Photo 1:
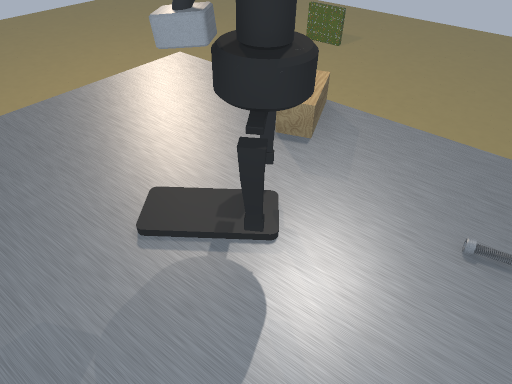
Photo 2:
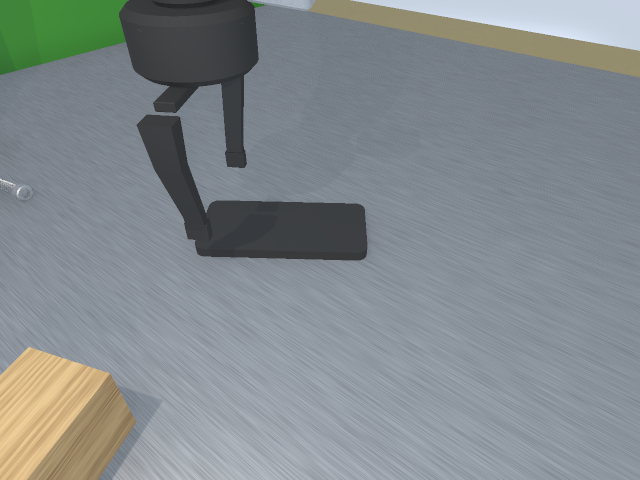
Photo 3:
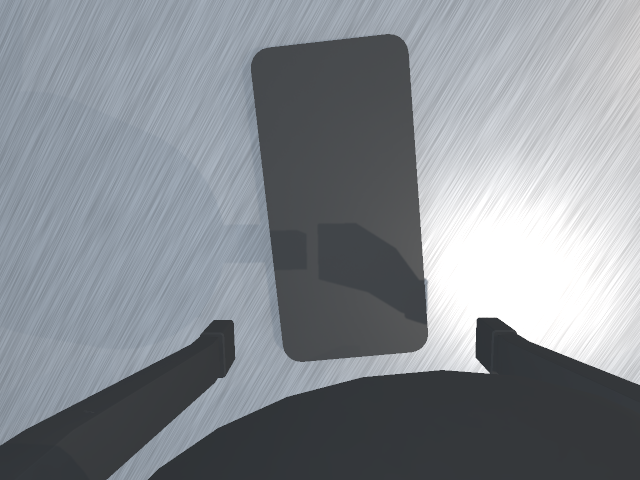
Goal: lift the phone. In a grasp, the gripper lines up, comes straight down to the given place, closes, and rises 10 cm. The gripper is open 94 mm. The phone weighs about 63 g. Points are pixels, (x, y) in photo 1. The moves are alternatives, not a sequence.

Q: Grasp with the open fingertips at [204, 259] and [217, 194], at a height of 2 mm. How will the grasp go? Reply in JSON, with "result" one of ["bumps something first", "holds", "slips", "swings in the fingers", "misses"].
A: {"result": "bumps something first"}

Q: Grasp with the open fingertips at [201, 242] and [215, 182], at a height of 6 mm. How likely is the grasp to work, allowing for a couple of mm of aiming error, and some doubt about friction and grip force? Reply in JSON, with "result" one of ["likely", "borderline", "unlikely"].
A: {"result": "borderline"}

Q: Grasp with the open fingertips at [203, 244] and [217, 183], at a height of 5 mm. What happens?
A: It's held firmly, and lifts cleanly.

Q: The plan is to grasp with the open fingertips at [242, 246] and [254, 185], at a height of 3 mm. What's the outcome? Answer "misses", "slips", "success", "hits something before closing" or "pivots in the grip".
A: success

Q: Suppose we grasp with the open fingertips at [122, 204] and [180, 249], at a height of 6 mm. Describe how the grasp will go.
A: It slips out as the fingers close.

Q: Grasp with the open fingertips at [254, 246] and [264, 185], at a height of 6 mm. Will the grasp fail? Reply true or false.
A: false

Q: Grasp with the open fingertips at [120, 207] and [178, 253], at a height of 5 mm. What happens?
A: It slips out as the fingers close.

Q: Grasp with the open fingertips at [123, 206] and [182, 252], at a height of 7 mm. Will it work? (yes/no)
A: no

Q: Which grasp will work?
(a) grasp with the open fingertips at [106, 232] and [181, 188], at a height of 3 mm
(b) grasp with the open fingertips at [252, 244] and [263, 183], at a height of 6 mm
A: (b)
